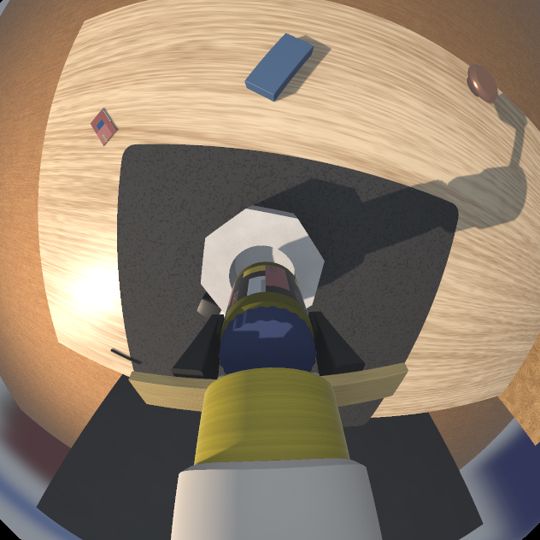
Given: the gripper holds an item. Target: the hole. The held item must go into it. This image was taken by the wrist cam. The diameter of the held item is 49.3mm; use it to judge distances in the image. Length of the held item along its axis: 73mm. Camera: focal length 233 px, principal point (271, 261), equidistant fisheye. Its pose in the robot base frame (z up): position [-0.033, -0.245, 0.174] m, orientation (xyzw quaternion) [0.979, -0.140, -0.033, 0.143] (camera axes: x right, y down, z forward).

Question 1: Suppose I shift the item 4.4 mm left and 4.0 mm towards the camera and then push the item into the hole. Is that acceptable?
Not yet. Swing the item's tail end 4° left, pivoting on its leading end. Then make that move, and guide it straight in.
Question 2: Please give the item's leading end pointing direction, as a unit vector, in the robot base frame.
[-0.04, 0.05, -1.00]
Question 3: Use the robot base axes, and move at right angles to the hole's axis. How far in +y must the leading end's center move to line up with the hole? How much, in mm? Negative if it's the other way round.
5.5
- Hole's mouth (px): (262, 278)
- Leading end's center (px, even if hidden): (265, 291)
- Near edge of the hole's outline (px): (266, 245)
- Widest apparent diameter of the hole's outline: 67 px
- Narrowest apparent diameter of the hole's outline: 62 px
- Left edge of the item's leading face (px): (235, 288)
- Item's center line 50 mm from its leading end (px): (266, 331)
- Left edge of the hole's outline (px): (229, 273)
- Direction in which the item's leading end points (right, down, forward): [-0.03, -0.32, 0.95]
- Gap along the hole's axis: 16.5 mm
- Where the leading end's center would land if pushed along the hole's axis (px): (266, 283)
